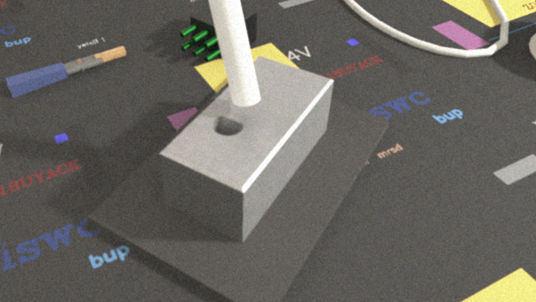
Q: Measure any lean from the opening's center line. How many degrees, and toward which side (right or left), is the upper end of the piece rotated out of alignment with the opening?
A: 12° to the left

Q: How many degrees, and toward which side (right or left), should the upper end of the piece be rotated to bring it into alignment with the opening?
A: 12° to the right

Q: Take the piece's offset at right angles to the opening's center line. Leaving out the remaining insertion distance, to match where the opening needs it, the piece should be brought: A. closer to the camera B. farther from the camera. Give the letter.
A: A

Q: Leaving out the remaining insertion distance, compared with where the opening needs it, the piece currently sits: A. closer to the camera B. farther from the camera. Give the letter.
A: B

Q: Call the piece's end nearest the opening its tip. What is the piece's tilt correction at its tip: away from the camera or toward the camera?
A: The tip needs 10° away from the camera.

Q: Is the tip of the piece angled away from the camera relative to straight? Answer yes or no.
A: no

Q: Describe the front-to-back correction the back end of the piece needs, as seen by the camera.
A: Leaning toward the camera

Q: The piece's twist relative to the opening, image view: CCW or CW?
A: CW

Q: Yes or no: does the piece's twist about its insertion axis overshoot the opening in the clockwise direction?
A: Yes

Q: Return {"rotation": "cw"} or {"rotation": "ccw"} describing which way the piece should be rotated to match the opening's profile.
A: {"rotation": "ccw"}

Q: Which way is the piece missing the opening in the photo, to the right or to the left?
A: It's missing it to the right.

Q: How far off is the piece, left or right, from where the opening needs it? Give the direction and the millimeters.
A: 6.8 mm right

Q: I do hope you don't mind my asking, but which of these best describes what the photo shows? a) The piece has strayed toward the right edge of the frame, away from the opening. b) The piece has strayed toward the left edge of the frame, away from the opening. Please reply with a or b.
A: a
